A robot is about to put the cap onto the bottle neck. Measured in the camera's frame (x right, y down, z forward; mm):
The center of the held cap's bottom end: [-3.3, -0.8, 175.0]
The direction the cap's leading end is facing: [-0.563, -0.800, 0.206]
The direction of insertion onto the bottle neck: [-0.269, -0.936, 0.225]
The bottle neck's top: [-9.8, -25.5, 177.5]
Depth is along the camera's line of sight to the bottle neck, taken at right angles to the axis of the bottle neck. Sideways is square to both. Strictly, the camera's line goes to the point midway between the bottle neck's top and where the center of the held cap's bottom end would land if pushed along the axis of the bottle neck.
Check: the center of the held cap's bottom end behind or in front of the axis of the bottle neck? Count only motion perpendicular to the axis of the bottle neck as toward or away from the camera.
Behind
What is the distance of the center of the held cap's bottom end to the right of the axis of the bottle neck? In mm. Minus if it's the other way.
-1
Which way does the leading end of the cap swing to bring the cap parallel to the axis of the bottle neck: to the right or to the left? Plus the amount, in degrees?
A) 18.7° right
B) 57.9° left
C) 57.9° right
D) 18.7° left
A
